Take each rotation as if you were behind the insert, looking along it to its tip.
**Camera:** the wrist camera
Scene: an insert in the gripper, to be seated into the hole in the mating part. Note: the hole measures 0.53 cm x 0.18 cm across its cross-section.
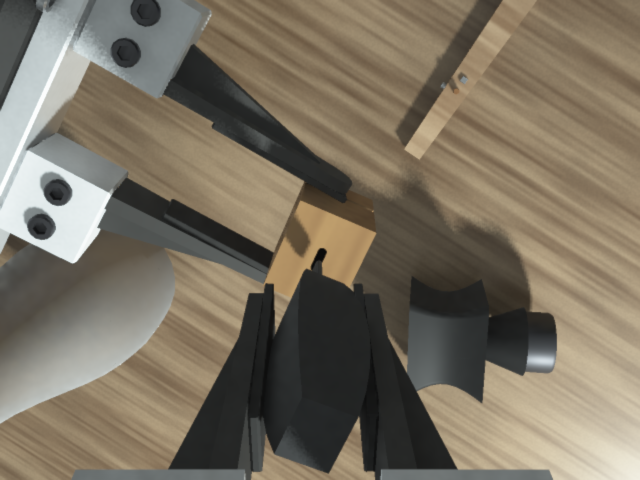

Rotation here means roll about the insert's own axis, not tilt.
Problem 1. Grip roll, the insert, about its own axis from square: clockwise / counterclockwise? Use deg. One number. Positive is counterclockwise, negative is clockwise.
-23
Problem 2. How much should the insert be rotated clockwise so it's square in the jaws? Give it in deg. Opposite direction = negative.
-23
